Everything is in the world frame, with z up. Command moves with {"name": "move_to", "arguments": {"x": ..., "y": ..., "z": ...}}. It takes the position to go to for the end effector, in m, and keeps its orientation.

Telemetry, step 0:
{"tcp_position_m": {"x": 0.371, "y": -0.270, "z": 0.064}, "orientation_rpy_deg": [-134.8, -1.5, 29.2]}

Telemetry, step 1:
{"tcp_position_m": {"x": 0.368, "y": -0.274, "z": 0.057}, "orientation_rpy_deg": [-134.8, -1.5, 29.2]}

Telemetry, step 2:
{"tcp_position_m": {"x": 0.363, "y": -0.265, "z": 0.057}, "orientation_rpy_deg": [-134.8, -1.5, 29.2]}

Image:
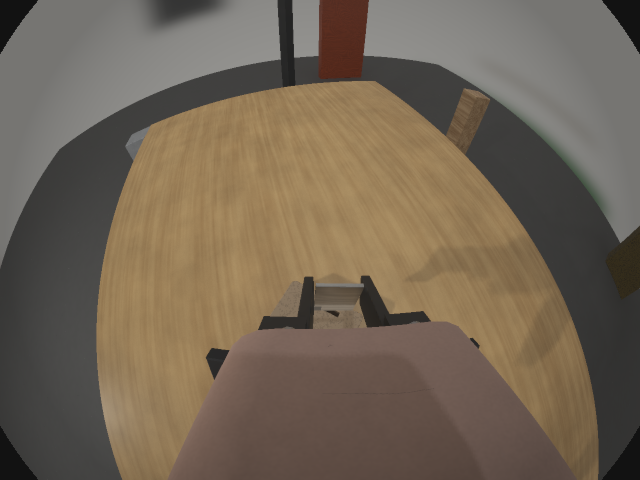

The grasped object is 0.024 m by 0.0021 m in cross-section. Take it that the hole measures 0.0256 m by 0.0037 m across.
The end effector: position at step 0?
{"x": 0.371, "y": -0.270, "z": 0.064}
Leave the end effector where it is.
{"name": "move_to", "arguments": {"x": 0.363, "y": -0.265, "z": 0.057}}
